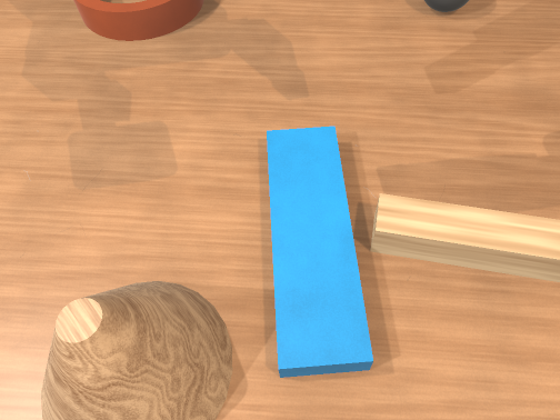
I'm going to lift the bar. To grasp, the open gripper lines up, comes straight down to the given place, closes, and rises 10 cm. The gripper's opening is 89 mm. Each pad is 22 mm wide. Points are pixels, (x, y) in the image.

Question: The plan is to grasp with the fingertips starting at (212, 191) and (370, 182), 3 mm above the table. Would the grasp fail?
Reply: No.
